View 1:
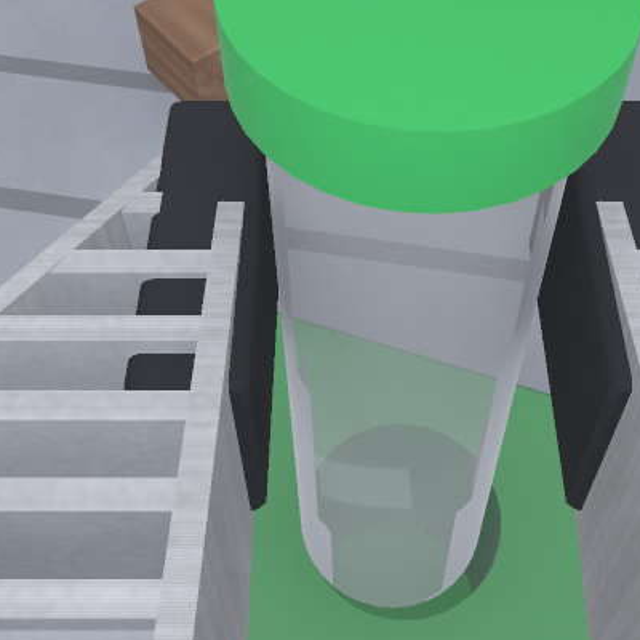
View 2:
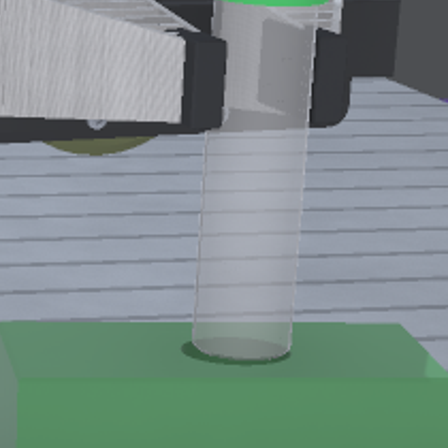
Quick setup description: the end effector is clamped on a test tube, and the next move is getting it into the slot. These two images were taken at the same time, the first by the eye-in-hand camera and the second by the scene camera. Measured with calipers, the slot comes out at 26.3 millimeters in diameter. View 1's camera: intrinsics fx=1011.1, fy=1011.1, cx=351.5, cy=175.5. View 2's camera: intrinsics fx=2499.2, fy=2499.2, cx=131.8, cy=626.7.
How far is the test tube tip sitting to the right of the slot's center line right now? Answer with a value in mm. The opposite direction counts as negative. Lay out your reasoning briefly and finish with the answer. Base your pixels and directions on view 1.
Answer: Tip at [389, 518], slot at [402, 516]
Gap along the axis ≈ 0.5 mm
Pushed straight in, it lands at [389, 519]
Its miss has a component of 11.9 px to the left
Scale that way ≈ 7.56 px/mm
Offset = 11.9 / 7.56 = 1.6 mm
Answer: -1.6
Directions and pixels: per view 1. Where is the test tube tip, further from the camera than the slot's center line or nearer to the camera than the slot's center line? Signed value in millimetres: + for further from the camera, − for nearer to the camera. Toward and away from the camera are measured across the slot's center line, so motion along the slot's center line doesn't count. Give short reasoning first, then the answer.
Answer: View 1: tip at [389, 518], slot at [402, 516]
View 2: tip at [240, 347], slot at [235, 351]
Let g be the gap along the axis, d the offset away from view 1's camera, and s the offset to the right in view 1
s ≈ -1.6 mm
In view 1 it looks -0.5 mm out along the axis: 0.35 g + 0.94 d + 0.01 s = -0.5
In view 2 it looks 0.8 mm out along the axis: 0.97 g - 0.23 d - 0.1 s = 0.8
Solving: g = 0.5 mm, d = -0.7 mm
Answer: -0.7
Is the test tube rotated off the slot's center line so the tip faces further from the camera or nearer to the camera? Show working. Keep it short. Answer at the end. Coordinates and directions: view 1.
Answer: If it were straight, the test tube would be seen about 20° from end-on
It's seen about 22° from end-on
Its top leans 22 - 20 = 2° further from the camera, so its tip points nearer to the camera
Answer: nearer
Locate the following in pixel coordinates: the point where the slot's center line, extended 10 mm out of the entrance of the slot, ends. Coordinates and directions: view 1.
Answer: [405, 486]
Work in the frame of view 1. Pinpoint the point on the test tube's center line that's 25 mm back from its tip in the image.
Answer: [396, 430]
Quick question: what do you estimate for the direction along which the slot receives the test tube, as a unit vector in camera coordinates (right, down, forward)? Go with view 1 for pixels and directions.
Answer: [0.00, 0.63, 0.78]
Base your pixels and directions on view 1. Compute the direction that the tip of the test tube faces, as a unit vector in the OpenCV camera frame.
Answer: [0.00, 0.65, 0.76]
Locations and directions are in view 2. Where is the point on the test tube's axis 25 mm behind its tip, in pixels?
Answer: [248, 244]
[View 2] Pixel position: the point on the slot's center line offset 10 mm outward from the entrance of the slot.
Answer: [238, 309]
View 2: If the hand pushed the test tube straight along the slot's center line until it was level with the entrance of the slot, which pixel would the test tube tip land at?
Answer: [240, 349]
